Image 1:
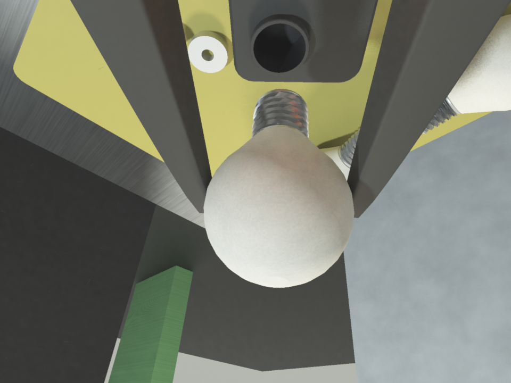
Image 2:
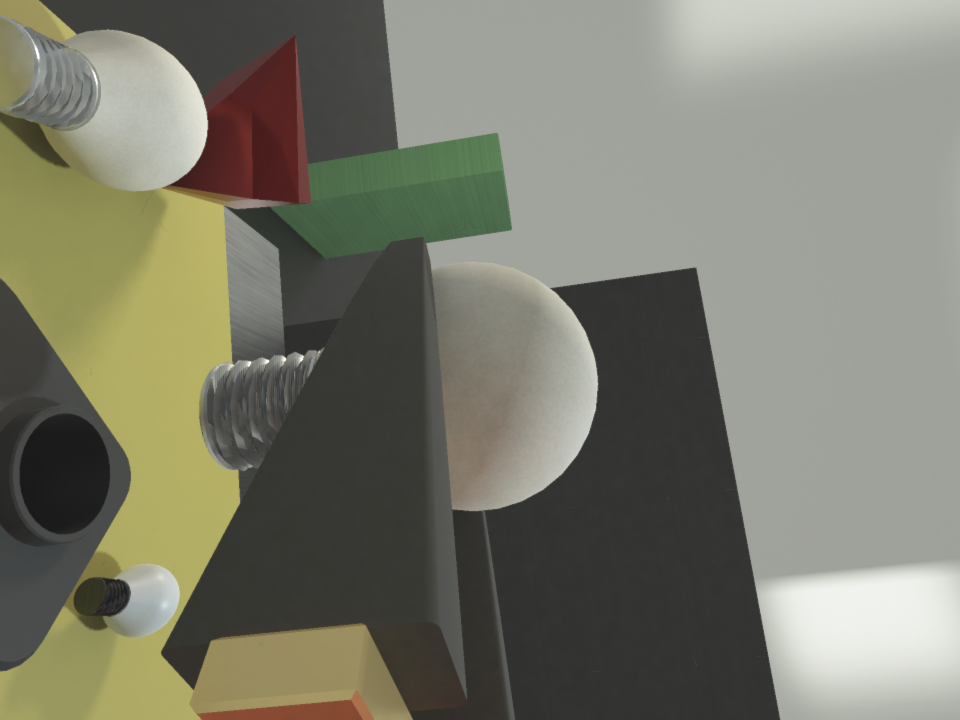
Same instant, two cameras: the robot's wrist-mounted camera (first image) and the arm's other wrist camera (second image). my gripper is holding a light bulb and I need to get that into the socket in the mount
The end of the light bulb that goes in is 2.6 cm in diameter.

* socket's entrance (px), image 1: [279, 49]
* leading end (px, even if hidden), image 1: [280, 109]
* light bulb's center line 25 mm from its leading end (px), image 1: [279, 147]
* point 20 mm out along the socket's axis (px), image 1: [278, 72]
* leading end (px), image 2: [226, 417]
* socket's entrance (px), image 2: [69, 472]
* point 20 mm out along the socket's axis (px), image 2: [152, 462]
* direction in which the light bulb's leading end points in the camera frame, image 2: [-0.99, 0.13, 0.09]
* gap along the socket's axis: 35 mm
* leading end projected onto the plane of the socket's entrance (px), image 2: [88, 435]
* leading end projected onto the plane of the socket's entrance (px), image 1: [281, 68]
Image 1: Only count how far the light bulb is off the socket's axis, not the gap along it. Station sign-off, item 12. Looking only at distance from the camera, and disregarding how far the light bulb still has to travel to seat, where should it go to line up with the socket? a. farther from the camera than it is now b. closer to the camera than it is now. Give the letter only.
b
